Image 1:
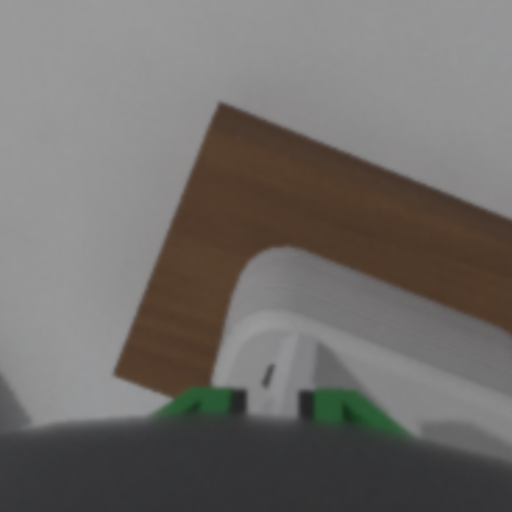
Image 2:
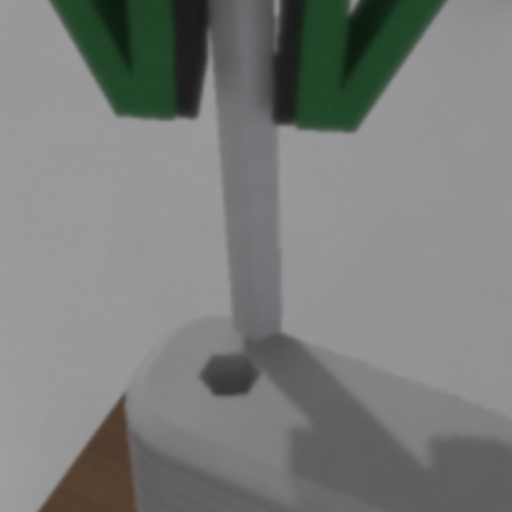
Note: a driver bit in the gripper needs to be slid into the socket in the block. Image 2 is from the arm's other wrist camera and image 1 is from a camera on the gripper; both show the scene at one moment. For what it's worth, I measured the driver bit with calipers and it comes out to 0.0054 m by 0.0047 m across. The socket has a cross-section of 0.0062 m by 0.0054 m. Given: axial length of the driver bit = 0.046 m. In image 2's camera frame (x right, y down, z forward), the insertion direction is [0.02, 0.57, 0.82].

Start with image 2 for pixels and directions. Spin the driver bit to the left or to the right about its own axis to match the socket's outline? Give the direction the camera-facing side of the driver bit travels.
left
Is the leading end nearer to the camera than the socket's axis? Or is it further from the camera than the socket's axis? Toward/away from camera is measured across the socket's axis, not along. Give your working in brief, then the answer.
Image 2: leading end at (258, 322), socket at (229, 374)
Image 1: leading end at (299, 348), socket at (283, 381)
Let g be the gap along the axis, d the offset away from image 2's camera, and s the offset to the right in image 2
s ≈ 2.7 mm
In image 2 it looks 5.1 mm out along the axis: 0.65 g + 0.76 d - 0.01 s = 5.1
In image 1 it looks -4.7 mm out along the axis: 0.41 g - 0.9 d - 0.16 s = -4.7
Solving: g = 1.5 mm, d = 5.4 mm
=> further
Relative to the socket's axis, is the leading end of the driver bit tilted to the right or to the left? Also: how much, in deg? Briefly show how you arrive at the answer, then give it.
Leading end at (258, 322)
30 mm back along its center line: (244, 51)
If it were straight, that would be at (267, 53)
The difference has a component of 23.0 px to the left
At about 12.84 px/mm, that's 23.0 / 12.84 = 1.8 mm
Its rear end leans asin(1.8 / 30) = 3° that way, so its leading end points to the right
=> right, 3°
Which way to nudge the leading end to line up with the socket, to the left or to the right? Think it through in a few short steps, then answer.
Leading end at (258, 322), socket at (229, 374)
Gap along the axis ≈ 1.5 mm
Pushed straight in, it lands at (257, 333)
Its miss has a component of 27.6 px to the right
Scale that way ≈ 10.09 px/mm
Offset = 27.6 / 10.09 = 2.7 mm
=> left
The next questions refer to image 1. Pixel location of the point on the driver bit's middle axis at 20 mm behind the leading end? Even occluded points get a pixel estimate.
(284, 410)
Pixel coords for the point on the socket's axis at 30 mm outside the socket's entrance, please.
(271, 486)
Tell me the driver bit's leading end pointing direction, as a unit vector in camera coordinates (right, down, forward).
[0.09, -0.34, 0.94]
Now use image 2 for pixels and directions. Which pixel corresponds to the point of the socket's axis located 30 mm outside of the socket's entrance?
(230, 114)
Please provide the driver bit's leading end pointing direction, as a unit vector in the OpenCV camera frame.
[0.08, 0.58, 0.81]
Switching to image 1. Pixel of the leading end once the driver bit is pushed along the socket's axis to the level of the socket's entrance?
(300, 344)
